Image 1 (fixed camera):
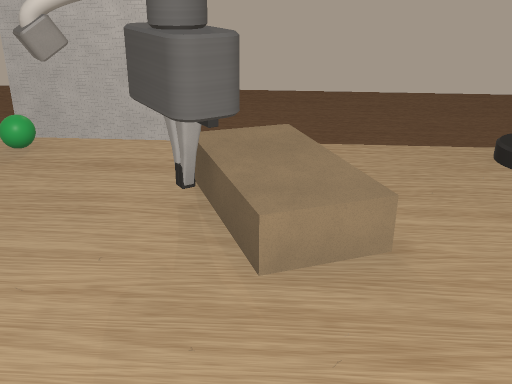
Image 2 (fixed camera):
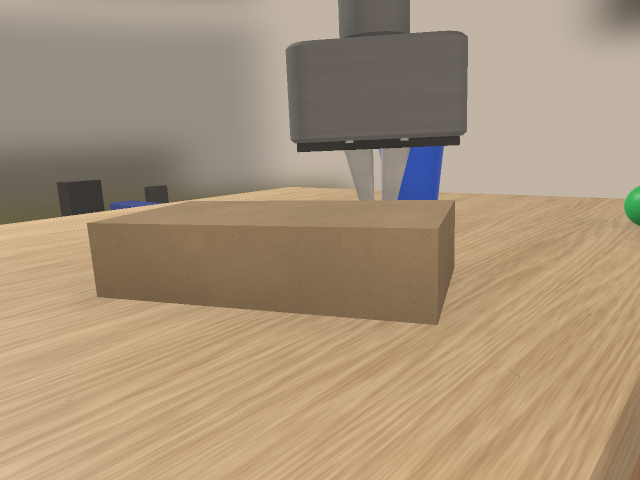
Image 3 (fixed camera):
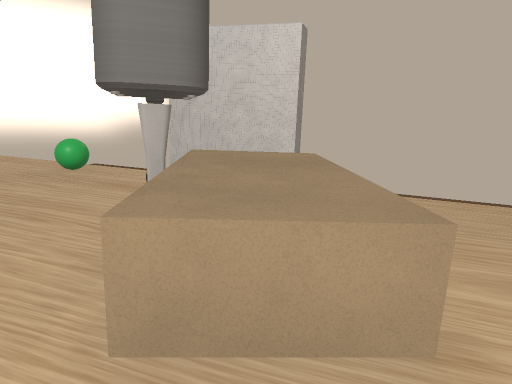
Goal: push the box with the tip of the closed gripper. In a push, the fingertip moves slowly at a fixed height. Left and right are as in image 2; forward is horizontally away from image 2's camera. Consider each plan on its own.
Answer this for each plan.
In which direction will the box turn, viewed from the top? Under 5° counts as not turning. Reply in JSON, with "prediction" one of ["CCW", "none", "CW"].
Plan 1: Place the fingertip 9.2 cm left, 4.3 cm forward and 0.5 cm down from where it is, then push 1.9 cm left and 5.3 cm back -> {"prediction": "CCW"}
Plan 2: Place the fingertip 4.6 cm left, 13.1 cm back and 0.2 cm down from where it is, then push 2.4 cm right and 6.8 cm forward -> {"prediction": "CCW"}
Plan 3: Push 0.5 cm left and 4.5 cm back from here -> {"prediction": "CW"}
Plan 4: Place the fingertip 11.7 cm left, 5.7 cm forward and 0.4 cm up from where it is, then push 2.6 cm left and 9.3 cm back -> {"prediction": "CCW"}
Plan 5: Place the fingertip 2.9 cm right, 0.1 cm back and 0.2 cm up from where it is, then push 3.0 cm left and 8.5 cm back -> {"prediction": "CW"}
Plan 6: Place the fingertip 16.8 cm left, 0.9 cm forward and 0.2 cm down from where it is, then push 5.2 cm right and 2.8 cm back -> {"prediction": "none"}
